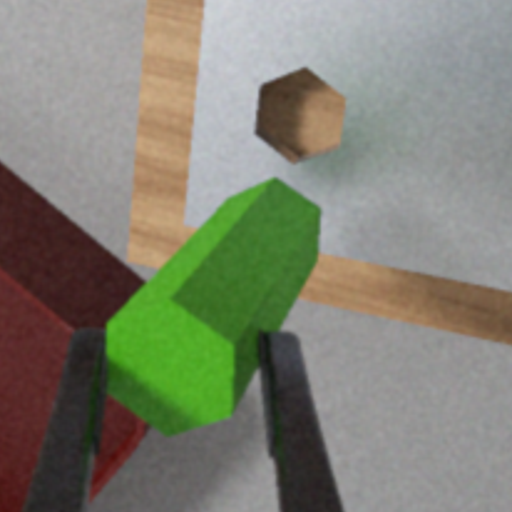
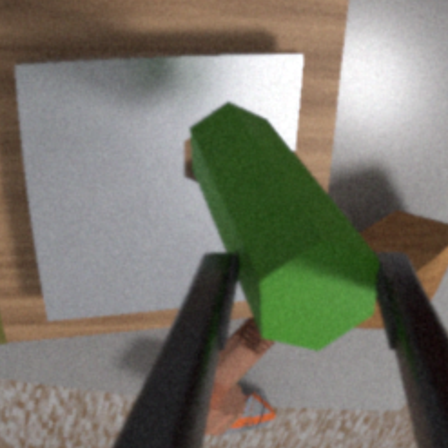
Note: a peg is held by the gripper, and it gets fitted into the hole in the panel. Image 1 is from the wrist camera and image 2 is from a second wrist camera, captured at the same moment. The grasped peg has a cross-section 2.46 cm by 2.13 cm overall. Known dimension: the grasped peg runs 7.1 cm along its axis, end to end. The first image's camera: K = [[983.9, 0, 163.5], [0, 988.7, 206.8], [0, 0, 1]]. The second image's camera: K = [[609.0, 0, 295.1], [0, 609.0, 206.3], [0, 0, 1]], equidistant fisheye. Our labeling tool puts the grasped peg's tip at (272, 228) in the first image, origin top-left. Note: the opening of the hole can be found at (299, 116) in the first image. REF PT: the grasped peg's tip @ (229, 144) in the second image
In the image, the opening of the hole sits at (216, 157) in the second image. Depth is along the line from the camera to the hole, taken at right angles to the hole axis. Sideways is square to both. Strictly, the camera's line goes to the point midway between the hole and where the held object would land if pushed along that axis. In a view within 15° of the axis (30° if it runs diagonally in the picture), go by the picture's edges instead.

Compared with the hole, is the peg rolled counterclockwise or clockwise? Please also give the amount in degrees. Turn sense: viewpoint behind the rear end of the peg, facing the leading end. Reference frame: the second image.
4° counterclockwise
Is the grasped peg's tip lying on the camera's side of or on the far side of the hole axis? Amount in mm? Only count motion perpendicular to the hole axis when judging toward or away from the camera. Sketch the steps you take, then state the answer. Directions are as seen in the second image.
The second image: leading end at (229, 144), hole at (216, 157)
The first image: leading end at (272, 228), hole at (299, 116)
Let g be the gap along the axis, d the offset away from the second image's camera, and s the offset to the right in the second image
s ≈ 5.4 mm
In the second image it looks -1.5 mm out along the axis: 0.44 g + 0.9 d - 0.03 s = -1.5
In the first image it looks 21.9 mm out along the axis: 0.3 g - 0.42 d + 0.86 s = 21.9
Solving: g = 32.9 mm, d = -17.6 mm
So: 17.6 mm to the camera's side
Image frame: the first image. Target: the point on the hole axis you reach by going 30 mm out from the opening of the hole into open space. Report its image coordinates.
(270, 145)
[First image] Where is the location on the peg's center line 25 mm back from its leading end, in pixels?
(243, 268)
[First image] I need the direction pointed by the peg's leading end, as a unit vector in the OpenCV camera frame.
[0.33, -0.30, 0.90]
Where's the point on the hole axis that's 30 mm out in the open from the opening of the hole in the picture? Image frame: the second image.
(236, 197)
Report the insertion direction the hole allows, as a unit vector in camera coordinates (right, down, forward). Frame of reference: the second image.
[-0.31, -0.46, 0.83]
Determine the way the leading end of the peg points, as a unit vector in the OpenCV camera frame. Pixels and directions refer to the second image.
[-0.31, -0.46, 0.83]
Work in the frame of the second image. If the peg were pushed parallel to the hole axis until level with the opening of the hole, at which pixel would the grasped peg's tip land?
(207, 105)
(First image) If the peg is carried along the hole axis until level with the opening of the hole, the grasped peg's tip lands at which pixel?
(303, 187)
